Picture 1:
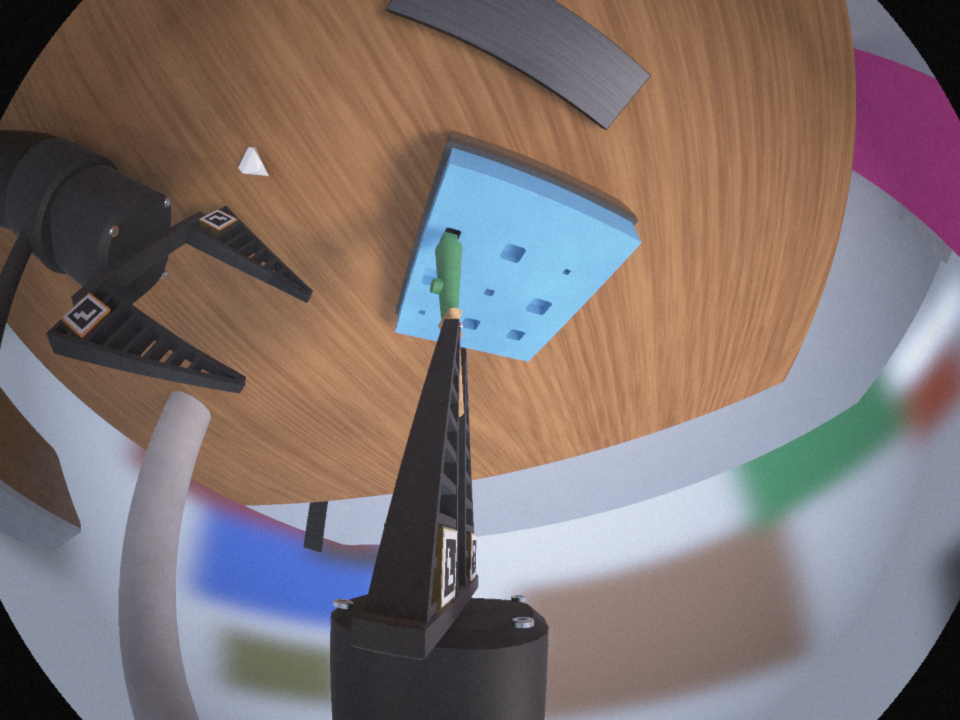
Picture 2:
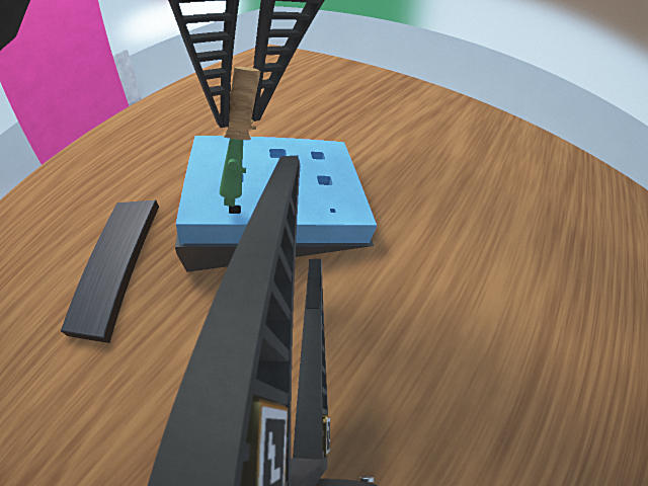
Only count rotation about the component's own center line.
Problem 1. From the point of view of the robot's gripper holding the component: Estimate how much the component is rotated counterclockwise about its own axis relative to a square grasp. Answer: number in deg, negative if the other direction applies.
-29
